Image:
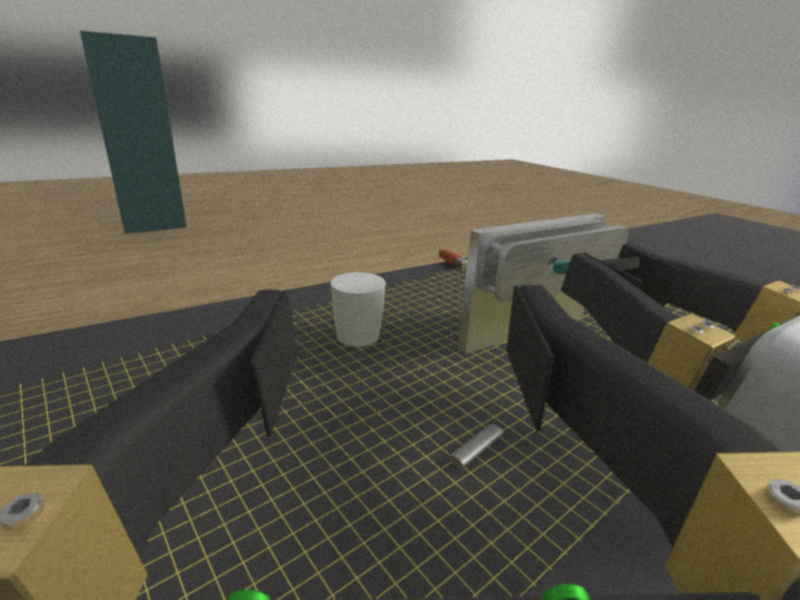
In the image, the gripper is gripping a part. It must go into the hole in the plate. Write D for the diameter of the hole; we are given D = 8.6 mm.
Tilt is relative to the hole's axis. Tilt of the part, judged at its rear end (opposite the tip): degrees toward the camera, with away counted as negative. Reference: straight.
9°
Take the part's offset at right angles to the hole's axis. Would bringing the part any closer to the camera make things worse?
Yes
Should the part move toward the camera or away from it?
away
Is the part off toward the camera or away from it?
toward
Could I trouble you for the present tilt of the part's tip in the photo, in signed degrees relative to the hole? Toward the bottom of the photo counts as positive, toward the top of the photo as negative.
+19°
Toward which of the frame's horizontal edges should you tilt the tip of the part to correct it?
Toward the top edge
